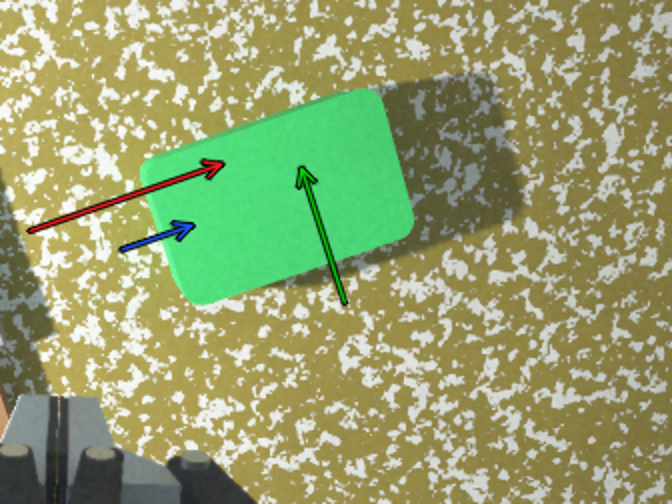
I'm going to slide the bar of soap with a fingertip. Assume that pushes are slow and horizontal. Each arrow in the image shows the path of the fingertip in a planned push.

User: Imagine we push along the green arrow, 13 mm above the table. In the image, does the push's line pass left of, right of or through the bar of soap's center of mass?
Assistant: Right of it

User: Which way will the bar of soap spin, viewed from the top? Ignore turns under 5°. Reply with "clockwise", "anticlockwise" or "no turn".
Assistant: anticlockwise
